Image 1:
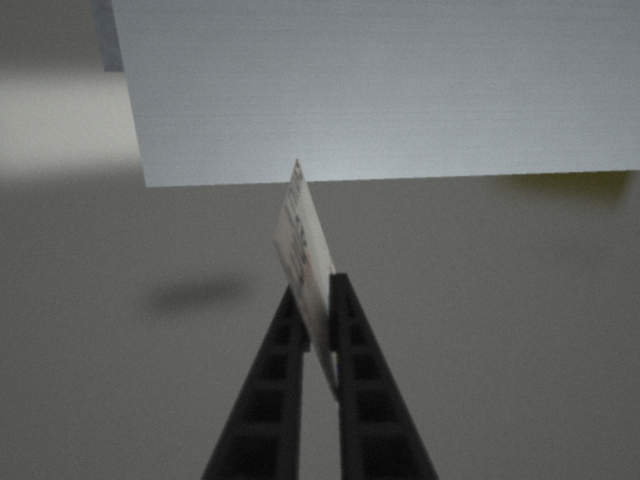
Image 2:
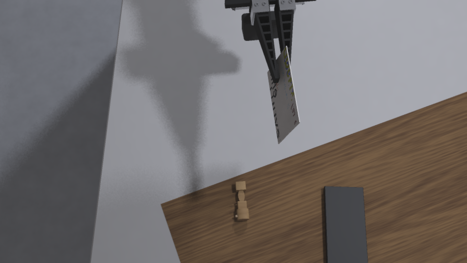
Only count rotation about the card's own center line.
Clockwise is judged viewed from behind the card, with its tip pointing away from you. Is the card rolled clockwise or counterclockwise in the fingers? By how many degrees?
counterclockwise, 17°
